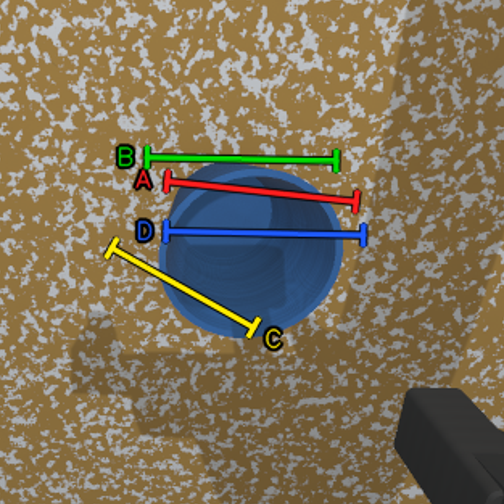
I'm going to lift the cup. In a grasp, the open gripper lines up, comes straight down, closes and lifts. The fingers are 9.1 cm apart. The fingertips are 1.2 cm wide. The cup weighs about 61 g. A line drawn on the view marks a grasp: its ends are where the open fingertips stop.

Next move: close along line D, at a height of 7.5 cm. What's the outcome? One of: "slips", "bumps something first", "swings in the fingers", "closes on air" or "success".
closes on air
